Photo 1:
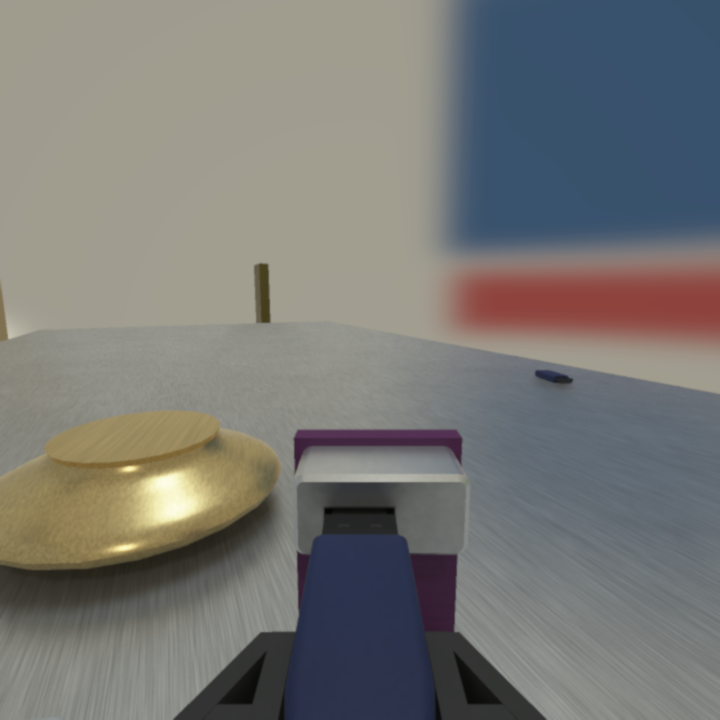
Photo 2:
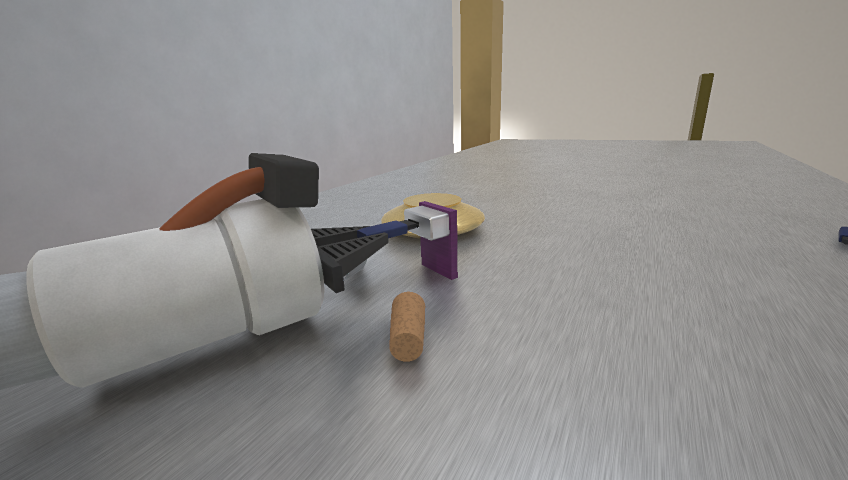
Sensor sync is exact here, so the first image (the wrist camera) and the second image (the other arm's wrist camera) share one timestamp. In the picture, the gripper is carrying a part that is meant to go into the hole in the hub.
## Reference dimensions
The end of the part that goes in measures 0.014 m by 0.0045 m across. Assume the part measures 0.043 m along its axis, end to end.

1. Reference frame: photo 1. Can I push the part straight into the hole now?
Yes. It's lined up and straight, so guide it straight in.

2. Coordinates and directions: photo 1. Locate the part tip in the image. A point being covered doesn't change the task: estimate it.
(360, 524)

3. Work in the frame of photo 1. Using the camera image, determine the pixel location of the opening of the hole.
(359, 518)

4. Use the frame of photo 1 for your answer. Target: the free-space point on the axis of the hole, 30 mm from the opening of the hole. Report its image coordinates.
(359, 638)

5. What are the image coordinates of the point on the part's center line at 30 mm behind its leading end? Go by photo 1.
(360, 651)

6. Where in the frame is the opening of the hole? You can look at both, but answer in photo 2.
(413, 223)

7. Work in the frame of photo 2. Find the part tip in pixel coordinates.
(411, 224)

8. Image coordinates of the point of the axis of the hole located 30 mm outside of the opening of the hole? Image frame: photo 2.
(379, 232)

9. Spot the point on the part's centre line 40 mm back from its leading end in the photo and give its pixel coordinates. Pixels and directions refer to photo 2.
(365, 235)

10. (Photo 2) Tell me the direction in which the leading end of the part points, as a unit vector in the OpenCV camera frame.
[0.80, -0.23, 0.55]

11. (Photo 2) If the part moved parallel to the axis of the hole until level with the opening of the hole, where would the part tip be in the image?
(413, 223)

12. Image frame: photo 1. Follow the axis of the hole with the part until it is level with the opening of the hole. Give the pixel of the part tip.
(360, 519)
